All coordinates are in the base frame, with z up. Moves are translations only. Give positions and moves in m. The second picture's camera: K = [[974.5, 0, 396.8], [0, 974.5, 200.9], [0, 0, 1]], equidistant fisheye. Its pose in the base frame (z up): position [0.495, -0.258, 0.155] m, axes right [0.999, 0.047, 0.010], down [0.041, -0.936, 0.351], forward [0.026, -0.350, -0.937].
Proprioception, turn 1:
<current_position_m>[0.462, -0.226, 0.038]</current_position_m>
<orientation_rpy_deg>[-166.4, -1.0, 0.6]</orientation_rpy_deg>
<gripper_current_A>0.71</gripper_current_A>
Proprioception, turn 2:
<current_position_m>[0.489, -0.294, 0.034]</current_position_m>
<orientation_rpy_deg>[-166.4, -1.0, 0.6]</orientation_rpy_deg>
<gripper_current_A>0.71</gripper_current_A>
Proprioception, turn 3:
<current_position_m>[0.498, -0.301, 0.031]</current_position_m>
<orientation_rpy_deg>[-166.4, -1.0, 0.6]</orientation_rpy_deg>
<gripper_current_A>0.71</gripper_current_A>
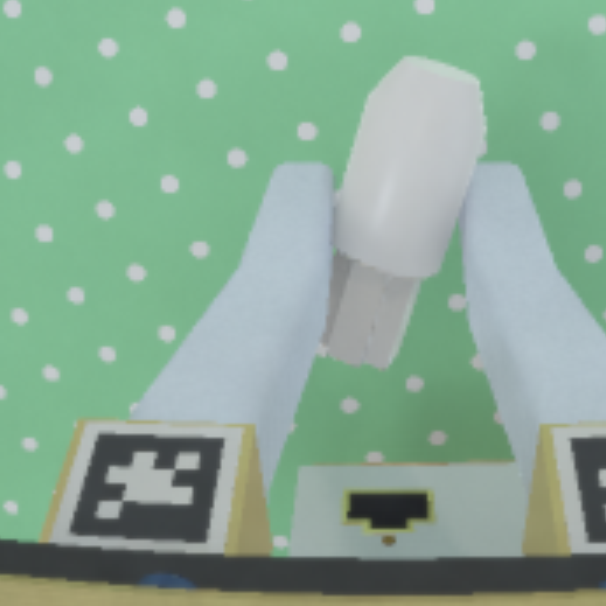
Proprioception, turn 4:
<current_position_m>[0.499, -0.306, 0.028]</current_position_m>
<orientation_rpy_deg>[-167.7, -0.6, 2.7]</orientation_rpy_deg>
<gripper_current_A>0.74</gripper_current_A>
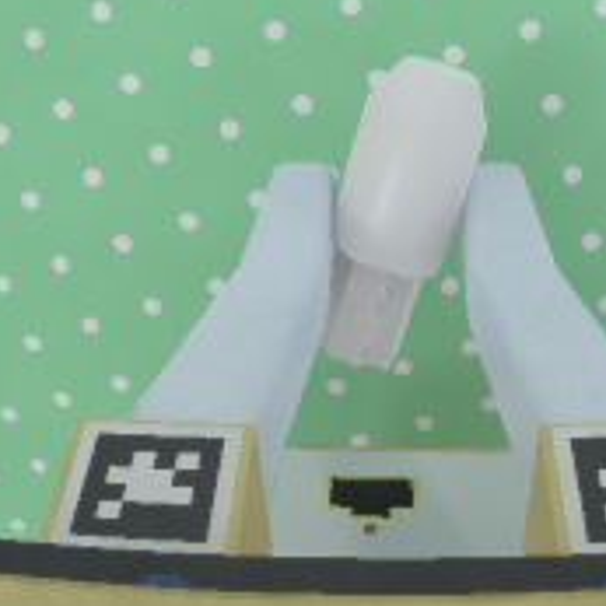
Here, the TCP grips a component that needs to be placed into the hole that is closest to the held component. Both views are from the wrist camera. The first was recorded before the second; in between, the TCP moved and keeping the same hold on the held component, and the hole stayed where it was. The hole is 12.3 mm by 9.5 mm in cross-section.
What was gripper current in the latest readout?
0.74 A

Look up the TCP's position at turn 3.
[0.498, -0.301, 0.031]
